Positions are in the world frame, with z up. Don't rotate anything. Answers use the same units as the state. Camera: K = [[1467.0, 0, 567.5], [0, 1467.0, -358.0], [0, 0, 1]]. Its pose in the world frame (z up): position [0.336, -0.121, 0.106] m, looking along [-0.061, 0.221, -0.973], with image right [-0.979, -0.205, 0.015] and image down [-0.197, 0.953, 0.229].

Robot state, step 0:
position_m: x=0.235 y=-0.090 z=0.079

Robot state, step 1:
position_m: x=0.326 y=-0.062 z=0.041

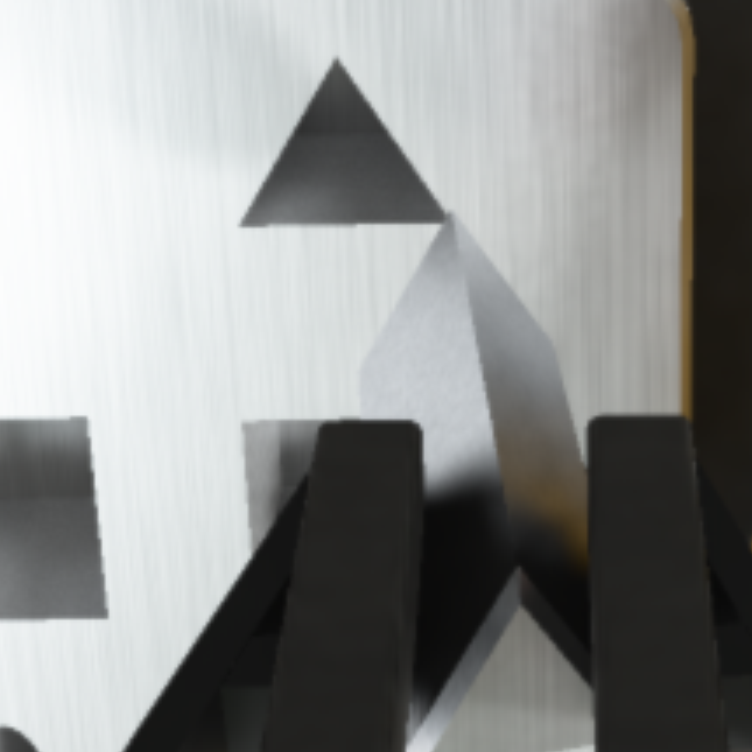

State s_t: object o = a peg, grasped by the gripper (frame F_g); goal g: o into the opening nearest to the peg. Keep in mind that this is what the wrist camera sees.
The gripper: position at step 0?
x=0.235 y=-0.090 z=0.079
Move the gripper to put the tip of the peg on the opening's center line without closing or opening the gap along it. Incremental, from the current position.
x=0.009 y=0.000 z=0.000
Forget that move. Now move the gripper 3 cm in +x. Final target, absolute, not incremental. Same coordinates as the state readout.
x=0.356 y=-0.062 z=0.041
